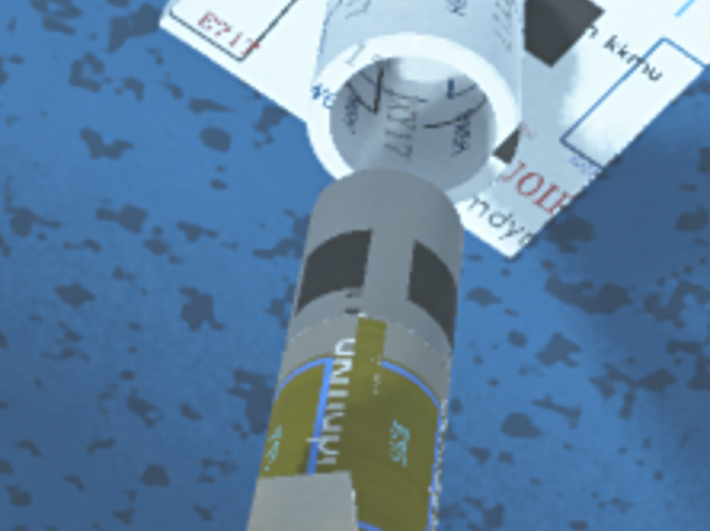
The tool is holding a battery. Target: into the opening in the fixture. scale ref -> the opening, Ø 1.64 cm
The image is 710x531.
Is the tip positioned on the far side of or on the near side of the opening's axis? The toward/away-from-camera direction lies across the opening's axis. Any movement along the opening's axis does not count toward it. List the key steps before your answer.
Tip at (387,227), opening at (412,126)
Gap along the axis ≈ 10.4 mm
Pushed straight in, it lands at (395,158)
Its miss has a component of 33.6 px to the far side
Scale that way ≈ 8.41 px/mm
Offset = 33.6 / 8.41 = 4.0 mm
Final answer: Far side
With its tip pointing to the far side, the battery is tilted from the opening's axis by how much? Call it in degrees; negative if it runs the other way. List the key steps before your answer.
If it were straight, the battery would be seen about 39° from end-on
It's seen about 41° from end-on
Its rear end leans 41 - 39 = 2° to the far side, so its tip points to the near side
Final answer: -2
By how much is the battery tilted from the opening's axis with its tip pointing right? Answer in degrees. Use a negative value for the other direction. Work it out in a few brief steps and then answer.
Tip at (387,227)
20 mm back along its center line: (363,386)
If it were straight, that would be at (369,382)
The difference has a component of 5.3 px left
At about 11.96 px/mm, that's 5.3 / 11.96 = 0.4 mm
Its rear end leans asin(0.4 / 20) = 1° that way, so its tip points right
Final answer: 1
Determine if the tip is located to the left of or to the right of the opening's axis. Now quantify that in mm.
Left, 1.3 mm
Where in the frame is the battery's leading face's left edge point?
(311,216)
